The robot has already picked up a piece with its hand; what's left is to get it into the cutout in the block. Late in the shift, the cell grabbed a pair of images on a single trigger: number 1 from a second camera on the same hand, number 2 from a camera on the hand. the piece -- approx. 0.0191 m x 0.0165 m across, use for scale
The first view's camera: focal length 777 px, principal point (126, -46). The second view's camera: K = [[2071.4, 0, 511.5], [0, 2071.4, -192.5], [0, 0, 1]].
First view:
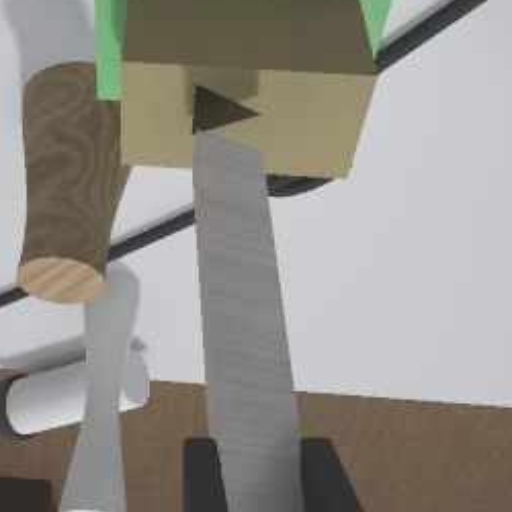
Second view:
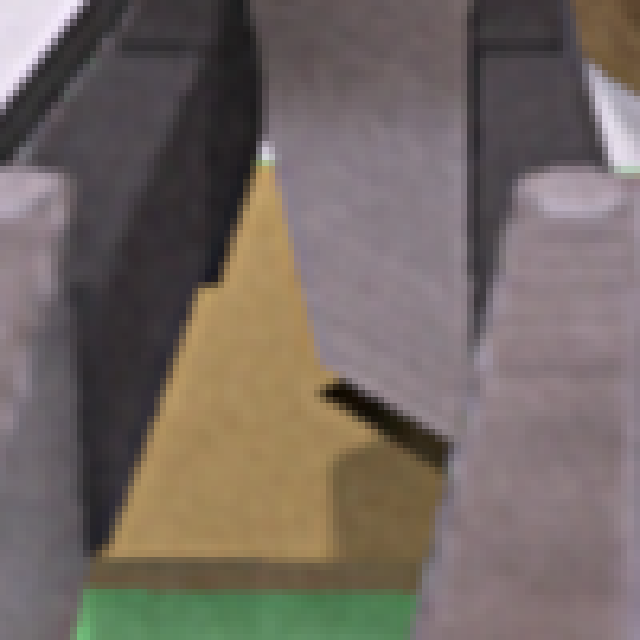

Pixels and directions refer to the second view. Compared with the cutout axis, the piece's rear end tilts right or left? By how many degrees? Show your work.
Tip at (429, 363)
50 mm back along its center line: (408, 157)
If it were straight, that would be at (452, 231)
The difference has a component of 45.1 px left
At about 12.59 px/mm, that's 45.1 / 12.59 = 3.6 mm
Its rear end leans asin(3.6 / 50) = 4° that way, so its tip points right
So: left, 4°
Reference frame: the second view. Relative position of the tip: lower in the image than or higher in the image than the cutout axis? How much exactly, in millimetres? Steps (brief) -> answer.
Tip at (429, 363), cutout at (424, 395)
Gap along the axis ≈ 11.3 mm
Pushed straight in, it lands at (425, 385)
Its miss has a component of 10.0 px up in the image
Scale that way ≈ 9.72 px/mm
Offset = 10.0 / 9.72 = 1.0 mm
So: higher, 1.0 mm
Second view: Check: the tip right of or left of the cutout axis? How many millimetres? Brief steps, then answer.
Tip at (429, 363), cutout at (424, 395)
Gap along the axis ≈ 11.3 mm
Pushed straight in, it lands at (425, 385)
Its miss has a component of 0.2 px right
Scale that way ≈ 9.52 px/mm
Offset = 0.2 / 9.52 = 0.0 mm
So: 0.0 mm
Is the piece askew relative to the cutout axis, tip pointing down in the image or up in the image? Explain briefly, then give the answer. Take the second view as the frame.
Tip at (429, 363)
50 mm back along its center line: (408, 157)
If it were straight, that would be at (452, 231)
The difference has a component of 75.5 px up in the image
At about 12.31 px/mm, that's 75.5 / 12.31 = 6.1 mm
Its rear end leans asin(6.1 / 50) = 7° that way, so its tip points down in the image
So: down
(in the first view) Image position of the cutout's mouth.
(216, 111)
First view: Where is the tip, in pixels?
(216, 150)
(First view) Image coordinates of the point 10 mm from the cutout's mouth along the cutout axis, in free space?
(217, 143)
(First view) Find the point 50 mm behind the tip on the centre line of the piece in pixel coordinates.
(237, 375)
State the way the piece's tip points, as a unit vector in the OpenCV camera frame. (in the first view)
[0.00, -0.72, 0.70]
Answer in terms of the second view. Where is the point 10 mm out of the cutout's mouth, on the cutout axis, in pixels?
(428, 376)
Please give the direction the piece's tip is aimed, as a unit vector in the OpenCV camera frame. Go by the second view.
[0.00, 0.55, 0.83]
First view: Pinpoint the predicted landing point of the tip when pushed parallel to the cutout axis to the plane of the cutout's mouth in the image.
(216, 114)
